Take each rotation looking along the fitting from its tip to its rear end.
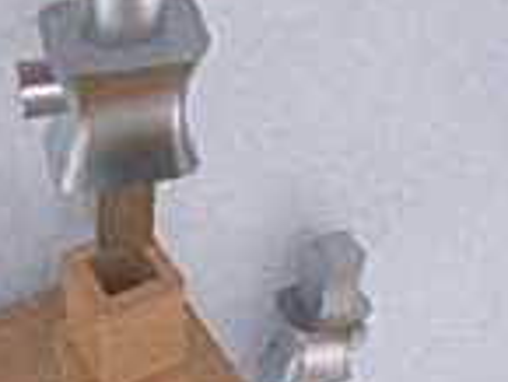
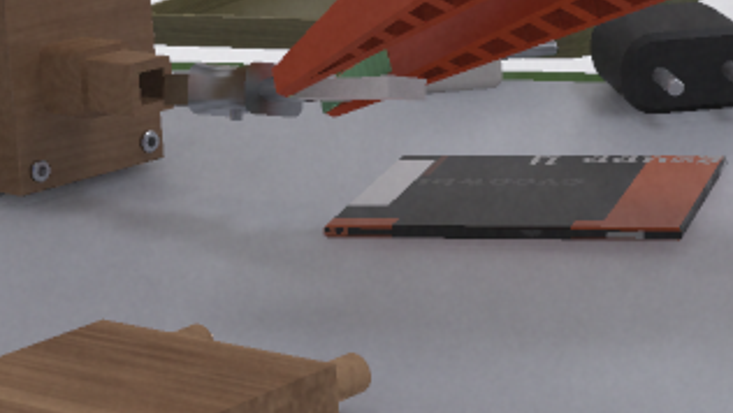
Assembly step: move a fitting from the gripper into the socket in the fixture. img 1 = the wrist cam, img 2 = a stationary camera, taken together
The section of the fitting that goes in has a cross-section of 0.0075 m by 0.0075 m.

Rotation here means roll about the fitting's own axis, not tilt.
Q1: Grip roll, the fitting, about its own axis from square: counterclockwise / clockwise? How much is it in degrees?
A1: Clockwise, 13 degrees

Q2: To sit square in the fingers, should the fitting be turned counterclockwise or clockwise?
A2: Counterclockwise
